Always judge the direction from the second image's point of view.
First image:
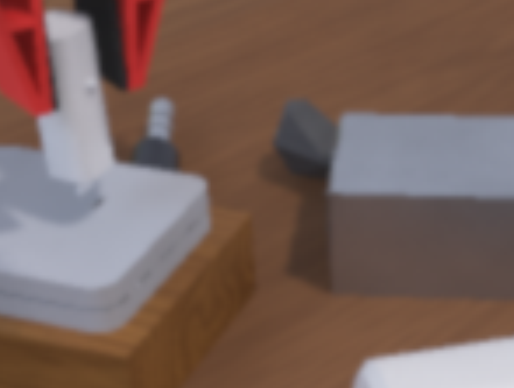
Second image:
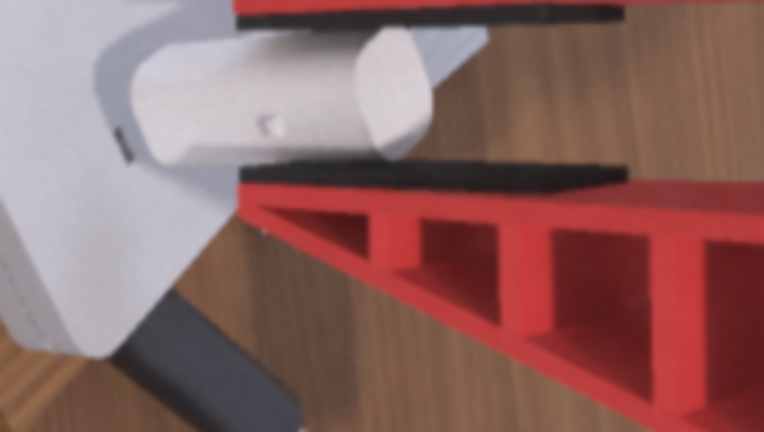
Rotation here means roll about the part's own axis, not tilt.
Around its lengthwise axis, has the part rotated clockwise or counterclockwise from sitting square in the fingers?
counterclockwise
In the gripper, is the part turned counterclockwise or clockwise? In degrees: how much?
counterclockwise, 27°
